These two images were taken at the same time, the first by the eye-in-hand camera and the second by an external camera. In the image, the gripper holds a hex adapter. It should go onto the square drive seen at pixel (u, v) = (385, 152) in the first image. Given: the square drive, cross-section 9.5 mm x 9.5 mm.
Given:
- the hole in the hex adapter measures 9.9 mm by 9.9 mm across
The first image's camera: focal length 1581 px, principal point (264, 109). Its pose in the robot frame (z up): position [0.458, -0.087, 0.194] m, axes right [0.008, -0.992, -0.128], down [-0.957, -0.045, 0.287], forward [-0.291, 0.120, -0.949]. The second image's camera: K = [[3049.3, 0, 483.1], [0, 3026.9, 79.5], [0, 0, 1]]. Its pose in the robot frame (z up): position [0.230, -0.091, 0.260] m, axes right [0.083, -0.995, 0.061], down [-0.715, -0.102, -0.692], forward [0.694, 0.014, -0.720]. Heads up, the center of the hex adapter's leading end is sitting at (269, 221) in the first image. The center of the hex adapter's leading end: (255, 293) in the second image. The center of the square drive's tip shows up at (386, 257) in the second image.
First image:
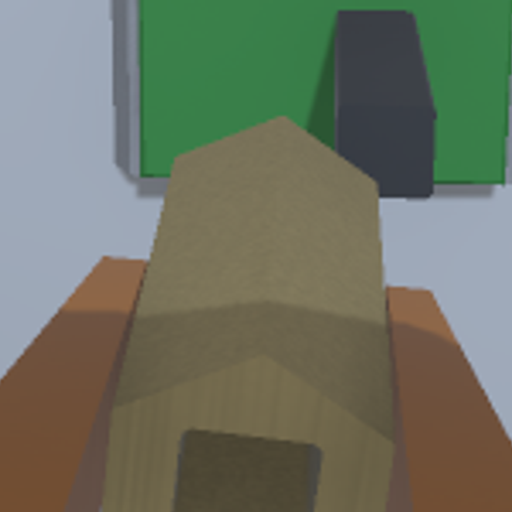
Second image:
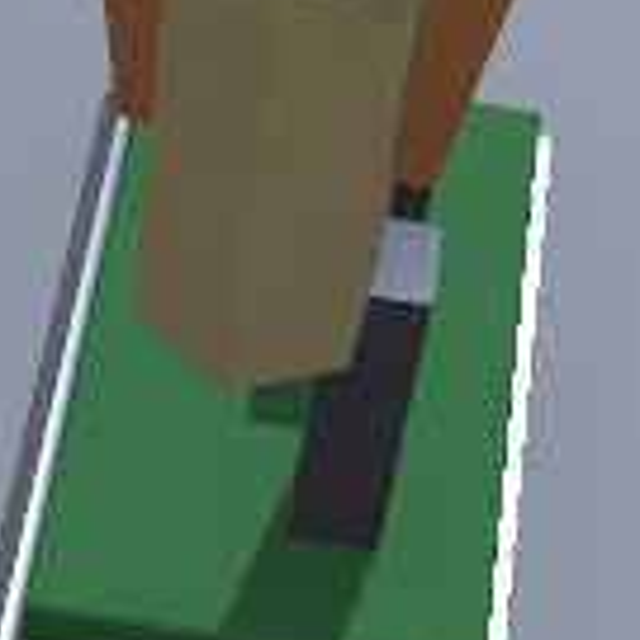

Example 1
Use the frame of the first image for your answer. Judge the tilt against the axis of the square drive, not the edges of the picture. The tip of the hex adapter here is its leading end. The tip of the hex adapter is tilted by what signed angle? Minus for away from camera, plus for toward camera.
+3°

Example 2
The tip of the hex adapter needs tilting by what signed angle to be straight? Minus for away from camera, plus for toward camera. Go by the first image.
-3°

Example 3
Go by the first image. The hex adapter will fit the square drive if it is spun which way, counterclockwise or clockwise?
counterclockwise

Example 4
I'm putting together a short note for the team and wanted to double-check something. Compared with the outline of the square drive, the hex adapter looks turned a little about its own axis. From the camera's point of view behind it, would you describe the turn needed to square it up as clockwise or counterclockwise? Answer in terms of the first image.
Counterclockwise

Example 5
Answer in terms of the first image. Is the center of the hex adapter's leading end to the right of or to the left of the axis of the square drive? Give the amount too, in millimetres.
left, 11.3 mm

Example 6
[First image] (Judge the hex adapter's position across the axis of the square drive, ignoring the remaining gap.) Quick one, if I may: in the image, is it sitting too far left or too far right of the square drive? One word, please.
left

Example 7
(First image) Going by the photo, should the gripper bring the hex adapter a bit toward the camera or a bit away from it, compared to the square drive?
A bit toward the camera, 7.0 mm.

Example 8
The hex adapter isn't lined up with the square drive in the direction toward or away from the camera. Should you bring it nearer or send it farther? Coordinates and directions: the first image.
Nearer
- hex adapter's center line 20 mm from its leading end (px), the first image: (260, 316)
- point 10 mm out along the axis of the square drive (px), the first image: (389, 186)
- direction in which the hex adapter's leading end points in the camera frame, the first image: [0.04, -0.34, 0.94]
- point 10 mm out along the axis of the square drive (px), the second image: (400, 186)
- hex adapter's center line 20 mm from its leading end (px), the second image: (276, 154)
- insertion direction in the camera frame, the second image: [-0.15, 0.68, 0.72]
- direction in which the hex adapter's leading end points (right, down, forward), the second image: [-0.15, 0.64, 0.75]
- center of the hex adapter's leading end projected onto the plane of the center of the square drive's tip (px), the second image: (254, 298)
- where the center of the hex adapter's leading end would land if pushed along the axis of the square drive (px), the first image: (269, 219)
